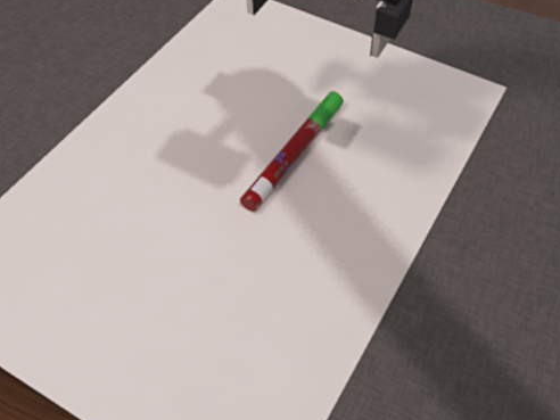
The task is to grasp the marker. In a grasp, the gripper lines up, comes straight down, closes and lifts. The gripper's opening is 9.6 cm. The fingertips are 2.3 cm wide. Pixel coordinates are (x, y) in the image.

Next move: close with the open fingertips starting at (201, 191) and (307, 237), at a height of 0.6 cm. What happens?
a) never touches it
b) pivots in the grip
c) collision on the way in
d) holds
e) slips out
d
